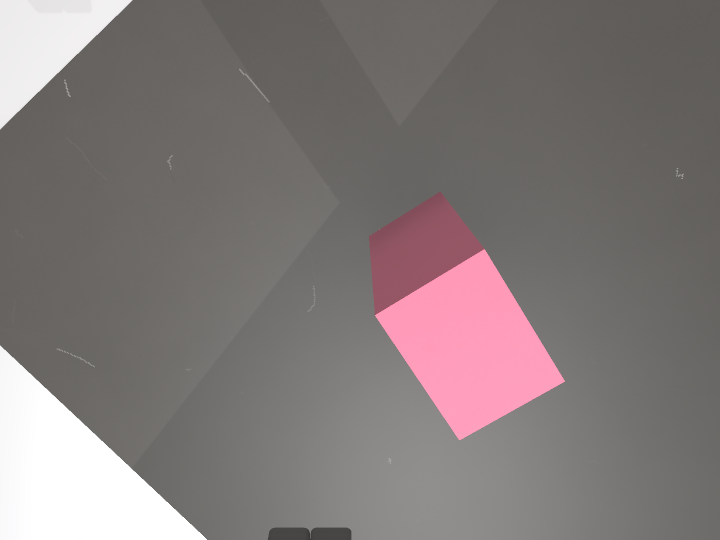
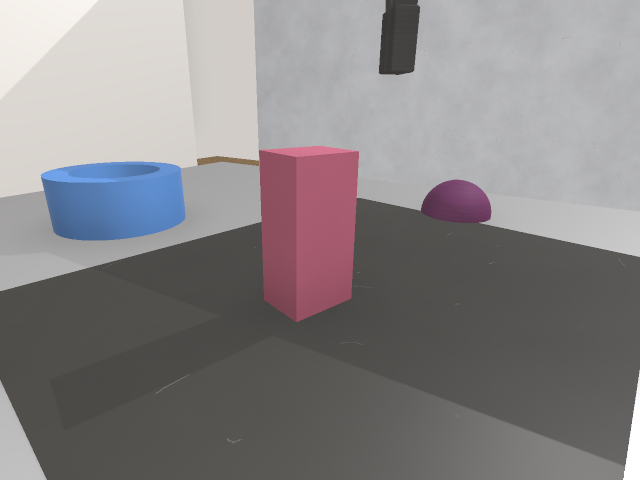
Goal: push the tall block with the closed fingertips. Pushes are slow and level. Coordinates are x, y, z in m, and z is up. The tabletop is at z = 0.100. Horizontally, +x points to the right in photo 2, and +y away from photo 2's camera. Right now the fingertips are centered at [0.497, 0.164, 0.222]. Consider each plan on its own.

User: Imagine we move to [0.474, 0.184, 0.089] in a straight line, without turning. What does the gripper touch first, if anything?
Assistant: The tall block

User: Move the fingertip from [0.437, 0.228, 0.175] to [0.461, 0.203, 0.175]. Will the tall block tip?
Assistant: Yes

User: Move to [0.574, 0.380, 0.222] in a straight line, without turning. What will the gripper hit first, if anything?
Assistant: Nothing

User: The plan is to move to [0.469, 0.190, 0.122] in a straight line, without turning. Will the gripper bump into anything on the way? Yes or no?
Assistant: Yes
